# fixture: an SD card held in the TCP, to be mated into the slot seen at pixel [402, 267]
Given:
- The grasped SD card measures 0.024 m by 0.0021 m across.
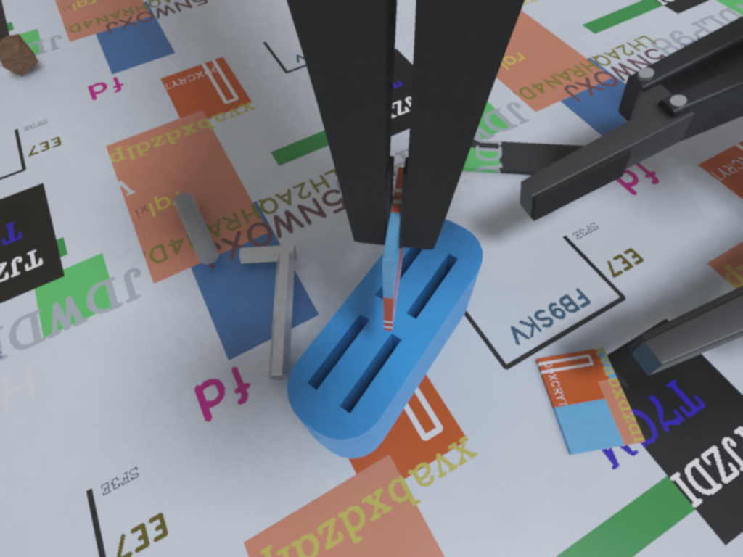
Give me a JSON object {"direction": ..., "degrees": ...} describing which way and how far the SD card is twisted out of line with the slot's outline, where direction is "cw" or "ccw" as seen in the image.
{"direction": "ccw", "degrees": 26}
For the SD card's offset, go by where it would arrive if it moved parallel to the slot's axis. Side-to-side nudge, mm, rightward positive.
2.1 mm
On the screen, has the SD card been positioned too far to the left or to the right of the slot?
It has been positioned too far to the left.
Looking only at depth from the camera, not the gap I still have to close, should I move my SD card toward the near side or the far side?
Toward the far side.
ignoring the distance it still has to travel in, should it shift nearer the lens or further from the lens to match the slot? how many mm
further from the lens, 17.7 mm
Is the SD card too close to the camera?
Yes.
